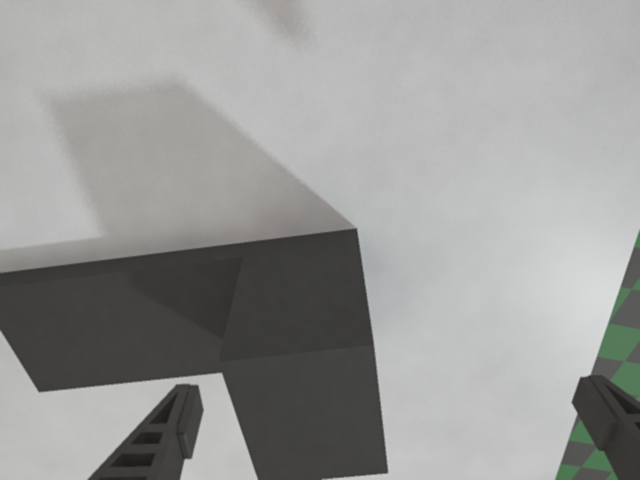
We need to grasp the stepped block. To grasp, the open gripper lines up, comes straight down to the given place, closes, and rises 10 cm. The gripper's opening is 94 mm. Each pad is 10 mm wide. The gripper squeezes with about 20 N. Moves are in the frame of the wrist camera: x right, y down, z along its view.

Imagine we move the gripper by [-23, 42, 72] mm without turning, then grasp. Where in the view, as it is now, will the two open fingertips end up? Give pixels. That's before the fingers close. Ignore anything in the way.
[188, 444] and [422, 439]

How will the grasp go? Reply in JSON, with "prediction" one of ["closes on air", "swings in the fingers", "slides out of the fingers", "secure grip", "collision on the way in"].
{"prediction": "closes on air"}
